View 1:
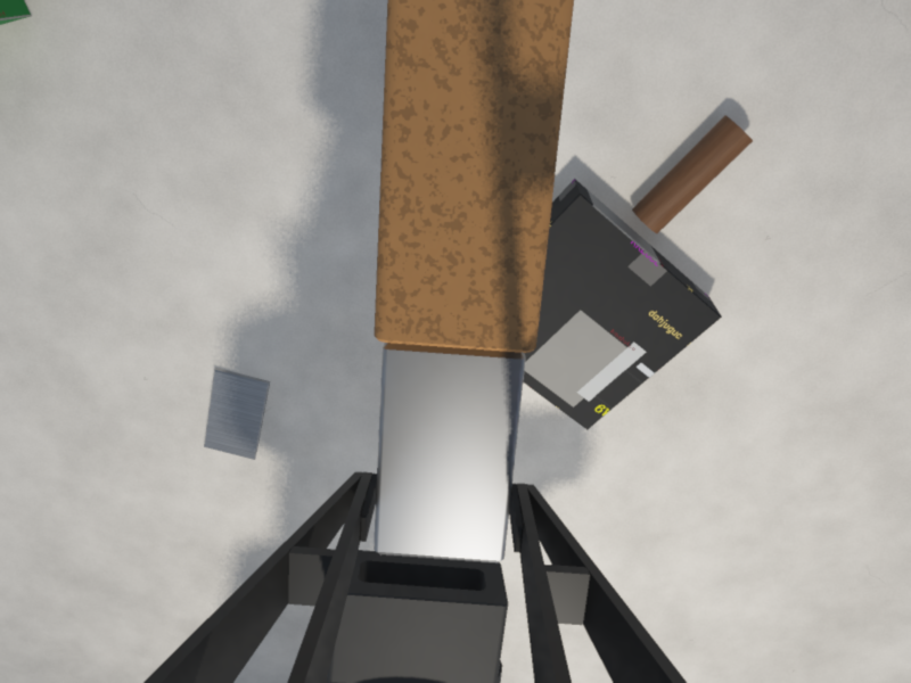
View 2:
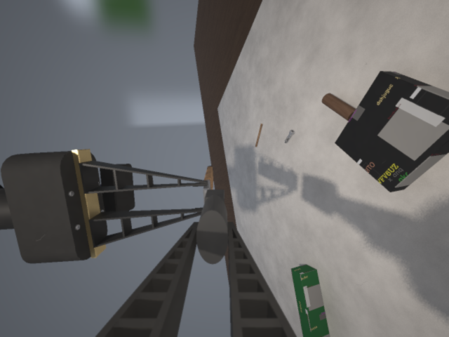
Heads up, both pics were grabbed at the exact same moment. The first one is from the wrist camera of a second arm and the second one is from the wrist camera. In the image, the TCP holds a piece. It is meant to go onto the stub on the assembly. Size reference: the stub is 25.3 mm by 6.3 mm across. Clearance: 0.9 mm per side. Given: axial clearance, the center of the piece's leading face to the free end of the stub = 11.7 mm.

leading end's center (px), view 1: [422, 575]
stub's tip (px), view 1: [439, 553]
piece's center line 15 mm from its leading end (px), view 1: [415, 636]
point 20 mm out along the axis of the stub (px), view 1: [432, 638]
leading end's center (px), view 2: [215, 207]
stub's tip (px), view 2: [206, 200]
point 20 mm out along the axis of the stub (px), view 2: [205, 208]
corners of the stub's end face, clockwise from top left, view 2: [204, 190], [208, 189], [209, 211], [205, 211]
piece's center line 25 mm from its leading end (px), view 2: [214, 219]
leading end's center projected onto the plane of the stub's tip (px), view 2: [215, 203]
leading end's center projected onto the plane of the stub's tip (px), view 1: [425, 527]

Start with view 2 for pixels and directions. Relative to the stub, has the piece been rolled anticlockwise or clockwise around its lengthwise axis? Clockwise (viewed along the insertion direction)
clockwise

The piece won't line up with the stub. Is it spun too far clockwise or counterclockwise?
It's spun 3° too far clockwise.

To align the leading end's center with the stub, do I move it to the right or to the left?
left

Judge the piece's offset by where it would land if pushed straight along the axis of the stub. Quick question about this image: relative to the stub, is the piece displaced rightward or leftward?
It's displaced rightward.

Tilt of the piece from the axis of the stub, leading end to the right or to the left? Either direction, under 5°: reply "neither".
neither

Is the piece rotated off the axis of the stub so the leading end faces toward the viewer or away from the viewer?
toward

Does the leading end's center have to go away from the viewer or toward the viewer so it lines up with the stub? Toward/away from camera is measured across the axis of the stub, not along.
toward

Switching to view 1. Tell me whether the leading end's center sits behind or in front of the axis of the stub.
behind

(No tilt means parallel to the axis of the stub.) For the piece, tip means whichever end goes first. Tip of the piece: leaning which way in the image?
Right

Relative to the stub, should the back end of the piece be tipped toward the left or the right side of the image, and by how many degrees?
Toward the right side, 2 degrees
